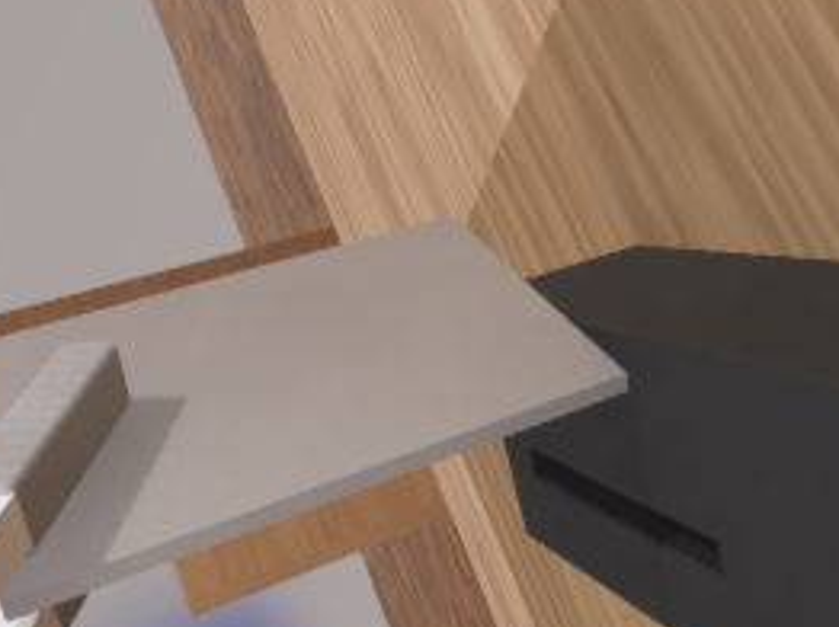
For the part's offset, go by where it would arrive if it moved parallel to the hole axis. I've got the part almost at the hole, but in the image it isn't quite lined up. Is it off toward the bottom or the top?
top

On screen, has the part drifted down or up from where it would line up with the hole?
Up

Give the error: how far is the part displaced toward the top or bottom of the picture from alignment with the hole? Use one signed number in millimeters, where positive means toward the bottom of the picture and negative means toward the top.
-35.1 mm

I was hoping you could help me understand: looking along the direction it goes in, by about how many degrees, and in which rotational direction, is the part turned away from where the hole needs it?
22° clockwise

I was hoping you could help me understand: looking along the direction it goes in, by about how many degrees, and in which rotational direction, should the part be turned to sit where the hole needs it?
22° counterclockwise

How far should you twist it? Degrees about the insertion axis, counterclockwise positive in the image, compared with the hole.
+22
